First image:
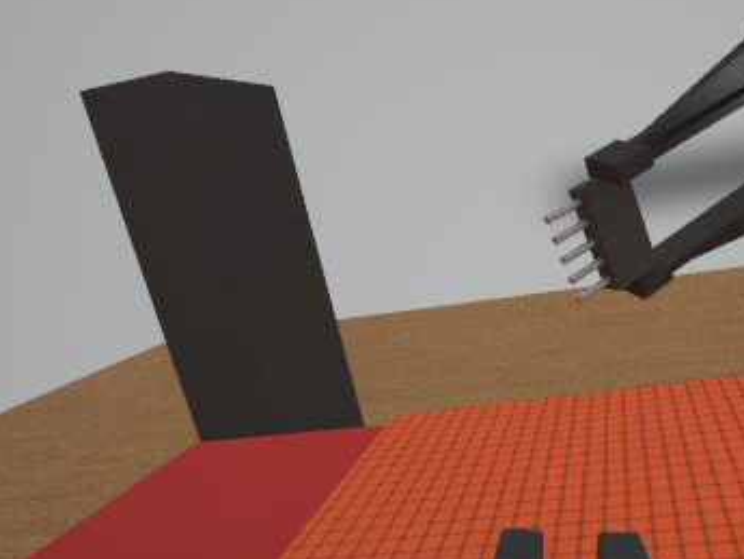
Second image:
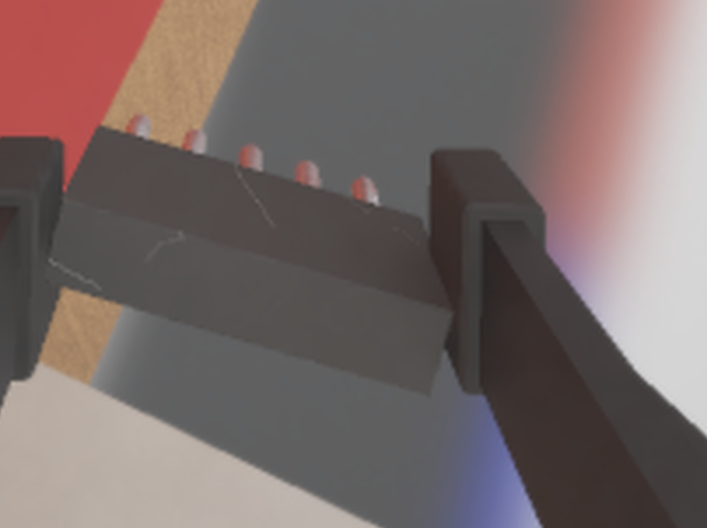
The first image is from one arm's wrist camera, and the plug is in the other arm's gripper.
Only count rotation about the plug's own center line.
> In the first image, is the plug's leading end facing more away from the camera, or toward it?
toward
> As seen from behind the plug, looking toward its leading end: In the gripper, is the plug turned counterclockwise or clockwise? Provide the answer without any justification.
clockwise
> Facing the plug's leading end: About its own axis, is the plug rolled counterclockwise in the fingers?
yes
